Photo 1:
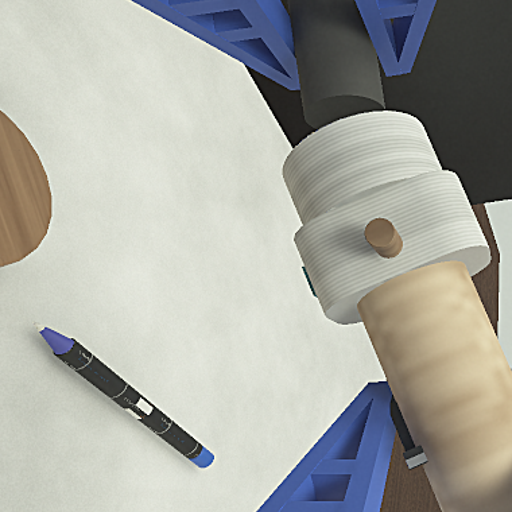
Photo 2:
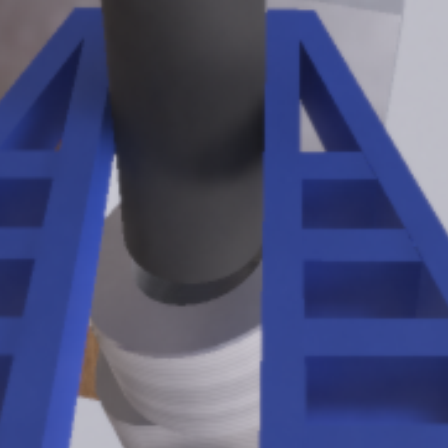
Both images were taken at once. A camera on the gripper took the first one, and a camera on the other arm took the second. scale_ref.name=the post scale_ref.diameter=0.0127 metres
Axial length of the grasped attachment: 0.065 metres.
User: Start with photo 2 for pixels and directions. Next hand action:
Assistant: Tilt the grasped attachment's tail end 14° left, pivoting on its leading end. Shift the grasped attachment 3 mm to the near side. Then guide it straight on.
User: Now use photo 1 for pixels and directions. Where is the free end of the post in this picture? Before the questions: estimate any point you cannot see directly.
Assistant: (345, 115)
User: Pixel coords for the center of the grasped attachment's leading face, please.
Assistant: (355, 154)
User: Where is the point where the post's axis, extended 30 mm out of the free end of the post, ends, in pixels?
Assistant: (373, 298)
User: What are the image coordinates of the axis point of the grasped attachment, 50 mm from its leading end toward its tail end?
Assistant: (476, 438)
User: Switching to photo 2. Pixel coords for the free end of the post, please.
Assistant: (194, 227)
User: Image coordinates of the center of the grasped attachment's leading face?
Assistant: (199, 247)
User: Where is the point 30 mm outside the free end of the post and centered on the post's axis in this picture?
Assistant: (204, 431)
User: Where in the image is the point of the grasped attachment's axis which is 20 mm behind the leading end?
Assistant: (252, 379)
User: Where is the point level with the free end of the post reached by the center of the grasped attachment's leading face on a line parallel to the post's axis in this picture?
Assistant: (197, 206)
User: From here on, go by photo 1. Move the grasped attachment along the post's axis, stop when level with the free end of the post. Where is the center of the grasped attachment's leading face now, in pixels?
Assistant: (350, 122)
